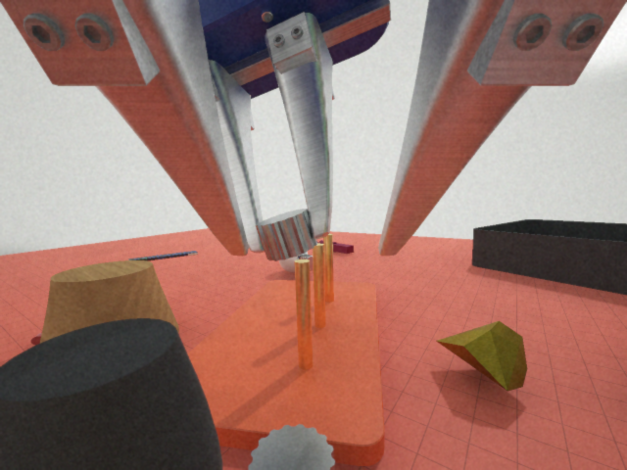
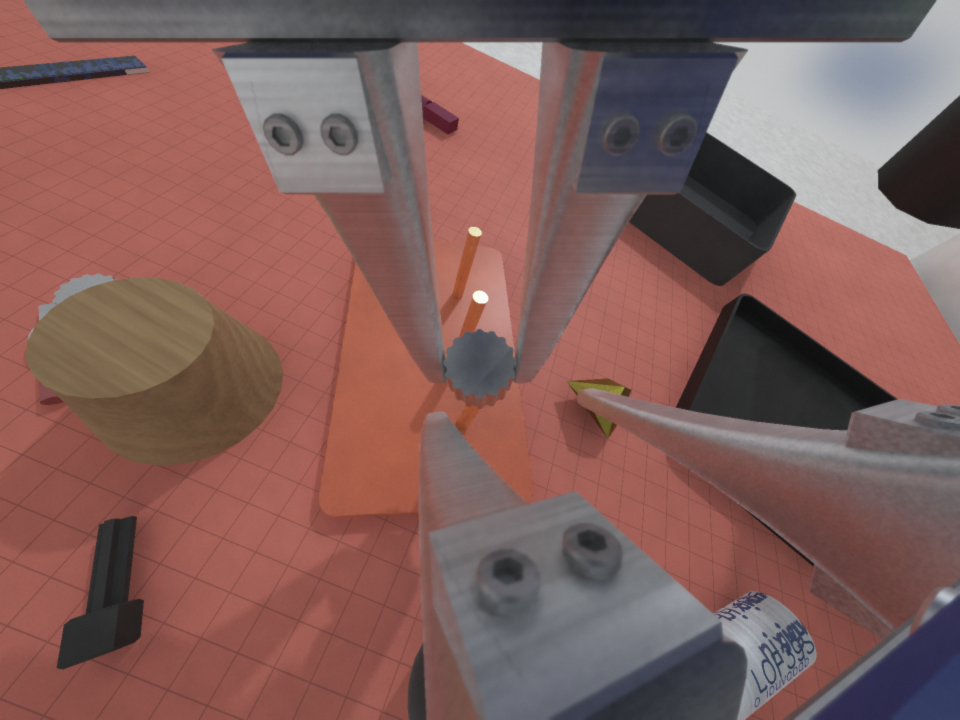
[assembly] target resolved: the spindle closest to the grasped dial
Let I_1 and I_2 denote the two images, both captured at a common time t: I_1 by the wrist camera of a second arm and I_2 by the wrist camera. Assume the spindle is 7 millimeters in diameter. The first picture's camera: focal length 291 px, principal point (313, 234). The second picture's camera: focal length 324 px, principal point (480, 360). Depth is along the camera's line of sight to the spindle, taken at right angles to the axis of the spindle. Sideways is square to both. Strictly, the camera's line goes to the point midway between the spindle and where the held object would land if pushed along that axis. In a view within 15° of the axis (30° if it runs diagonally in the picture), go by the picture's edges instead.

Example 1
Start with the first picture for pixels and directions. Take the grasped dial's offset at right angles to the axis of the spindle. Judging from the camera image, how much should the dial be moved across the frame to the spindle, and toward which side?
4 mm toward the right
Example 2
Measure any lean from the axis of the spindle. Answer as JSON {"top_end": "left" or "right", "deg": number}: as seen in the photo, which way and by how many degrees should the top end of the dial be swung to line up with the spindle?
{"top_end": "right", "deg": 16}
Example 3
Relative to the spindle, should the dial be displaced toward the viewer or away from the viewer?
Toward the viewer
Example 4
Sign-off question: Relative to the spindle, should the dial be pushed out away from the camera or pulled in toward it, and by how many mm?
In toward the camera, 1 mm
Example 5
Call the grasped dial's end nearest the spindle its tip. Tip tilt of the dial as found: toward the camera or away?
As found, the tip is tilted 4° away from the camera.
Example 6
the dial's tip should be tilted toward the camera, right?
yes
